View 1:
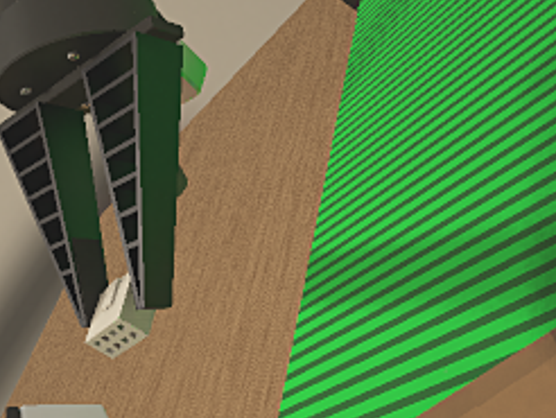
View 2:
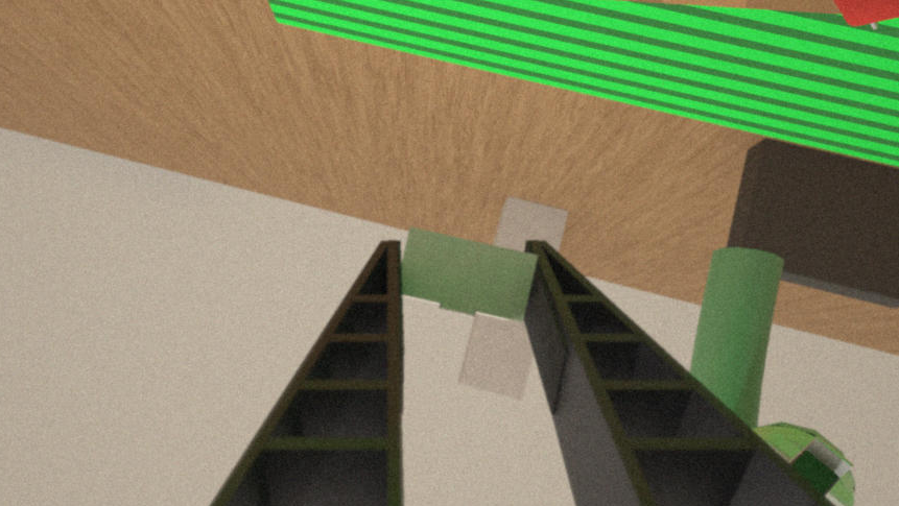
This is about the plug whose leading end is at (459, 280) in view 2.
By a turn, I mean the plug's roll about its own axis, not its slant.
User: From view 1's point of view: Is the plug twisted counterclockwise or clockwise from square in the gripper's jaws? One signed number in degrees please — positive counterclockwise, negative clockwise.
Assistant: 13
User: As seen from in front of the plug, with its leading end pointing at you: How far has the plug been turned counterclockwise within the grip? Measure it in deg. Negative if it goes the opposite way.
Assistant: 13
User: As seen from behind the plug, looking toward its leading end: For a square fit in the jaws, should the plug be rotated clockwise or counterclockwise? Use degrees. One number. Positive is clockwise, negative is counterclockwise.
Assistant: -13
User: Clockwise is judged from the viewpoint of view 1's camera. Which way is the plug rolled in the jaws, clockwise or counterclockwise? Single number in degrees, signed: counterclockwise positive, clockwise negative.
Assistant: 13
